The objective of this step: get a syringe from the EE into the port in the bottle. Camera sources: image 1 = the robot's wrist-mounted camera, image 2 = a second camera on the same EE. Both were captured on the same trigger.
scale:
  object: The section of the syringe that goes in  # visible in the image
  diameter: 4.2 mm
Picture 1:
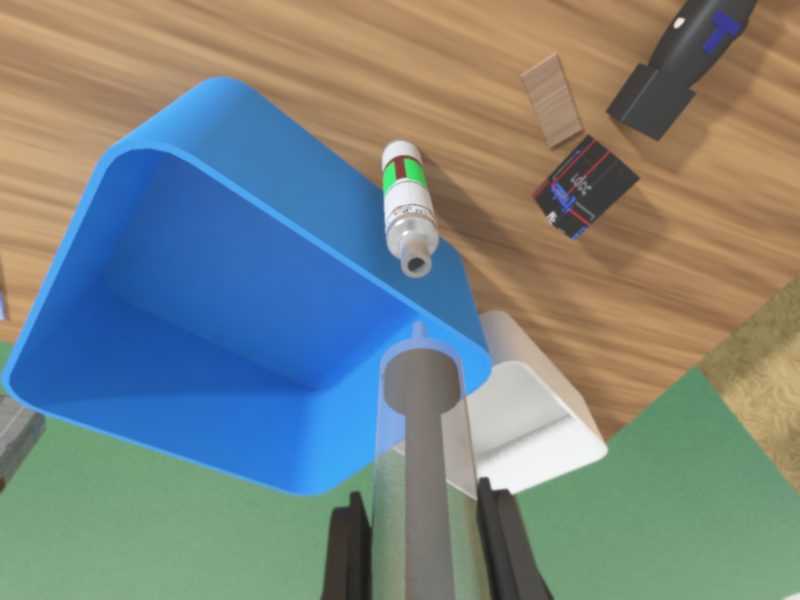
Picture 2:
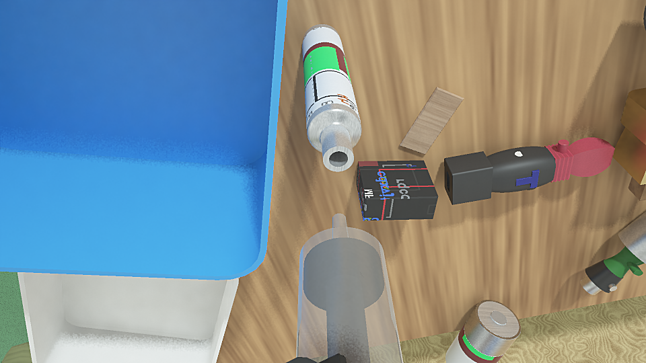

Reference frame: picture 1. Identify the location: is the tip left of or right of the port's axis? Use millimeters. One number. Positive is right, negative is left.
-1.5
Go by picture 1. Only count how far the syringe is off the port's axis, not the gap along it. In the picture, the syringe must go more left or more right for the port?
More right
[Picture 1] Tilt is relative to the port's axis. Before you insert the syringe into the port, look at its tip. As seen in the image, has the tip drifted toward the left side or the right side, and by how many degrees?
The right side, 3 degrees
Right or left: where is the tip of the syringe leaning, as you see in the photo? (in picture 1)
right
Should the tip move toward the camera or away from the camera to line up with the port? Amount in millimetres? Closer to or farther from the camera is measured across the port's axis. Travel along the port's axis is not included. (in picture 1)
Toward, 1.4 mm
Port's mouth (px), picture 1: (416,265)
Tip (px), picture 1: (419,326)
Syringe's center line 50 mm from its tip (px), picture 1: (427,529)
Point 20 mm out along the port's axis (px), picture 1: (422,307)
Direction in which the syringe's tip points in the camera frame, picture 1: [0.01, -0.64, 0.77]
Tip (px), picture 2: (339,218)
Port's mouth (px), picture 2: (338,159)
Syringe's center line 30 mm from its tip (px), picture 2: (346,318)
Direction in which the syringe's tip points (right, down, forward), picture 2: [-0.02, -0.58, 0.81]
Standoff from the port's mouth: 25.7 mm
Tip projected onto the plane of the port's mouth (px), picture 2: (331,158)
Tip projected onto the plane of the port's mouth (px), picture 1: (412,269)
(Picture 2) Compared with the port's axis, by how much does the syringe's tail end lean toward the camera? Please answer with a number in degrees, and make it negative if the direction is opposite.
3
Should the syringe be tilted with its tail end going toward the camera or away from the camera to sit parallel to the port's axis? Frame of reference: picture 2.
Away
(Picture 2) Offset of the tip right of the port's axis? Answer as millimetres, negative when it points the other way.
-2.0
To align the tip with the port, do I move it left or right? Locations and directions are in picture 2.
Right
